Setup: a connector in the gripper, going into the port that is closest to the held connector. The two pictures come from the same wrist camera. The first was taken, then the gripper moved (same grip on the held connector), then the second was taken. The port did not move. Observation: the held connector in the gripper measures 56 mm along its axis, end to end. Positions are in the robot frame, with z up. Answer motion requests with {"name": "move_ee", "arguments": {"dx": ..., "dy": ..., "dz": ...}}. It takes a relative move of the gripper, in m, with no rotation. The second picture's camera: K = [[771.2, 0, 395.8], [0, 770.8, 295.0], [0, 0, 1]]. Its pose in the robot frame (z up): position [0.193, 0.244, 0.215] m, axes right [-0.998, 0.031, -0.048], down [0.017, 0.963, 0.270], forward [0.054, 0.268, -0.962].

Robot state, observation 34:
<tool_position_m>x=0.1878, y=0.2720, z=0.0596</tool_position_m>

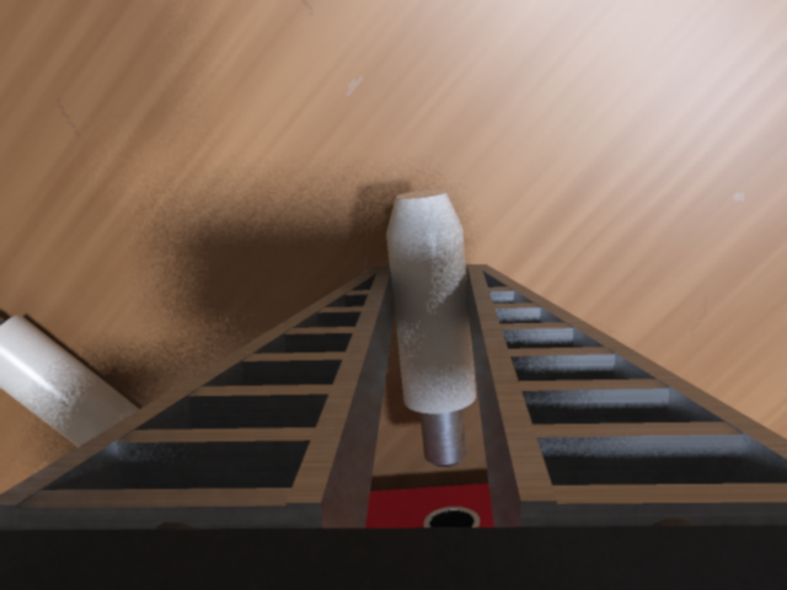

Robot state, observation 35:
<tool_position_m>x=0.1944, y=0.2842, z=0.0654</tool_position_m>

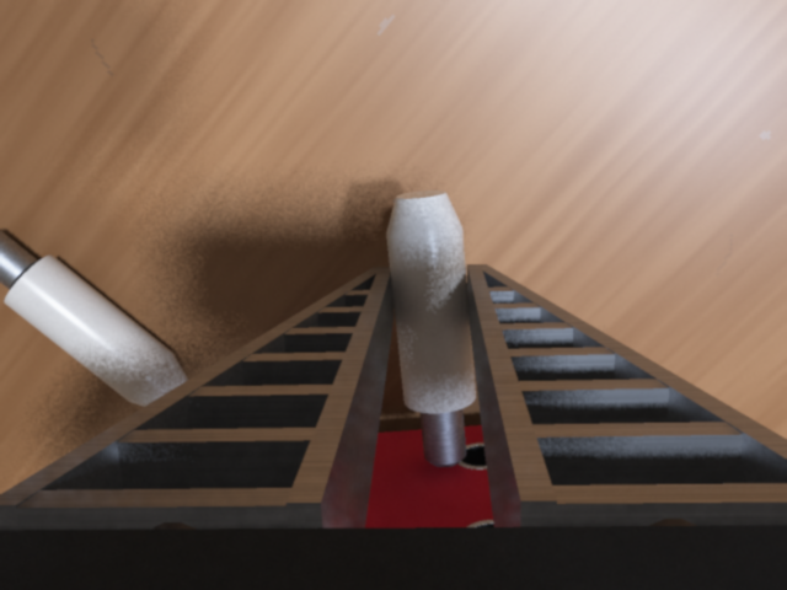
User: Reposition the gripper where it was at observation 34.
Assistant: {"name": "move_ee", "arguments": {"dx": -0.0066, "dy": -0.0122, "dz": -0.0058}}
